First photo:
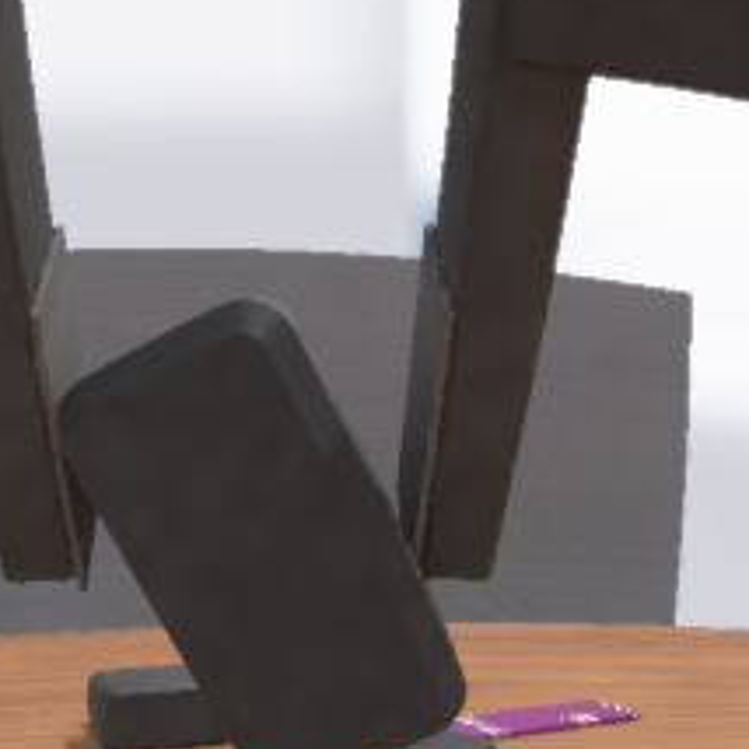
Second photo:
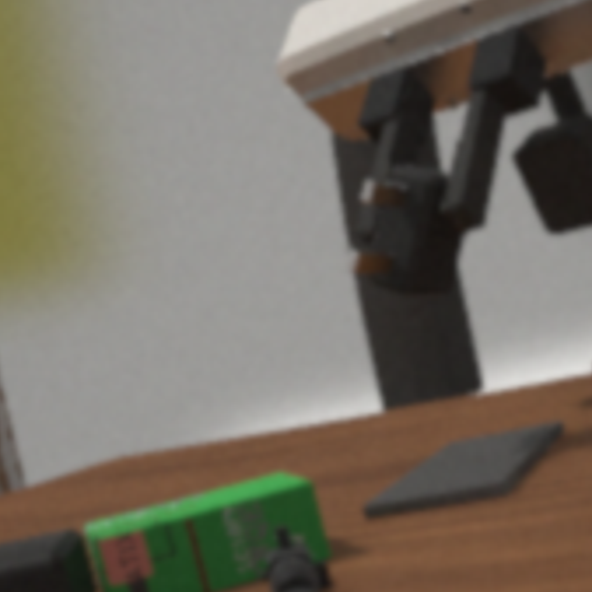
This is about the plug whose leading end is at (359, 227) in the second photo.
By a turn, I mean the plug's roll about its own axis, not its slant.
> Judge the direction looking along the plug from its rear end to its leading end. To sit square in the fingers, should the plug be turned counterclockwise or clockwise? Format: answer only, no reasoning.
Clockwise

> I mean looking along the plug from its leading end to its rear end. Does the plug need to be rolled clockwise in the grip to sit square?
No

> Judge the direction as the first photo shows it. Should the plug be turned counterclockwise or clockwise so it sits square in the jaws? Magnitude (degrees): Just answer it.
Clockwise, 27 degrees

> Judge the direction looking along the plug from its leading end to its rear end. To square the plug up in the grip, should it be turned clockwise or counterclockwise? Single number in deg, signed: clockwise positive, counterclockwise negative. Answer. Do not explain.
-27

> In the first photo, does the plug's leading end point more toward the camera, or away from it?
Away
